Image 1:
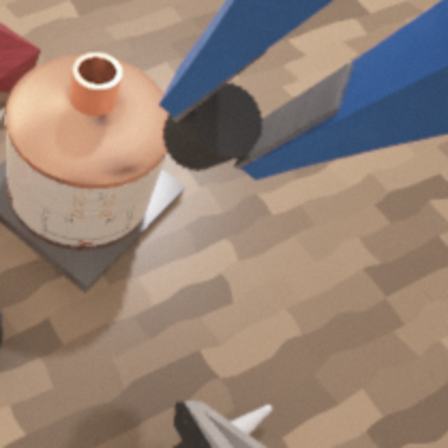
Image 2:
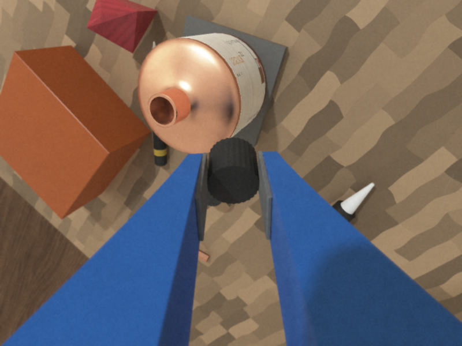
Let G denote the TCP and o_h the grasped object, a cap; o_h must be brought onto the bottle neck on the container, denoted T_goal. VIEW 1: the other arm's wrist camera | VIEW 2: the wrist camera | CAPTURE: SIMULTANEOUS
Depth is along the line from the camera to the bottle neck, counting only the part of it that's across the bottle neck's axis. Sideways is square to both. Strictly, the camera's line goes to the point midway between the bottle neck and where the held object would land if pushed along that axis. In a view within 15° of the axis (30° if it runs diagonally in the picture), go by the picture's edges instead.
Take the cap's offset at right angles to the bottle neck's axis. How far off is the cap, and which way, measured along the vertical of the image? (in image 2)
36.5 mm toward the bottom
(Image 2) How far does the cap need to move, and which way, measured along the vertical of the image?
36.5 mm toward the top
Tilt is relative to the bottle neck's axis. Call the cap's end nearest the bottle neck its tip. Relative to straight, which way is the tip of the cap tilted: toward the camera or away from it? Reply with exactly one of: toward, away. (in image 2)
away
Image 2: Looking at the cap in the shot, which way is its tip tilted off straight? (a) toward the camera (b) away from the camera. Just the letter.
b
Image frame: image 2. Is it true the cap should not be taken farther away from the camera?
No
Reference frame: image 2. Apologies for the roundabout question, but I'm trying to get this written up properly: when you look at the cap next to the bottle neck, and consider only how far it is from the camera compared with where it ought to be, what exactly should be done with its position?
Move it farther from the camera
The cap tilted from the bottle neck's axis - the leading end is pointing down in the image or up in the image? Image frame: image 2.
up
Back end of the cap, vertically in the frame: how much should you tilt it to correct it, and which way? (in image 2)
26°, up
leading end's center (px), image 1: [194, 136]
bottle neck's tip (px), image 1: [97, 70]
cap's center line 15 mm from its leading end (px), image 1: [220, 124]
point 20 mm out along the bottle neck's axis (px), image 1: [104, 24]
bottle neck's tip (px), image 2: [161, 110]
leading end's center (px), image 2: [232, 156]
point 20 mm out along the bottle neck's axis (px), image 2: [136, 122]
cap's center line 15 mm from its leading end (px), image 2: [233, 178]
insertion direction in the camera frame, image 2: [0.40, -0.41, 0.82]
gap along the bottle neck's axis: 5.2 mm
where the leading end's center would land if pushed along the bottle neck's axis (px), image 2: [236, 152]
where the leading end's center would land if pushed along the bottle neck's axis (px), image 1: [189, 147]
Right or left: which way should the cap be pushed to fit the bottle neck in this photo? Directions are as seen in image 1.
It should be pushed to the left.
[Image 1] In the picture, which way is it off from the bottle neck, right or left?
right
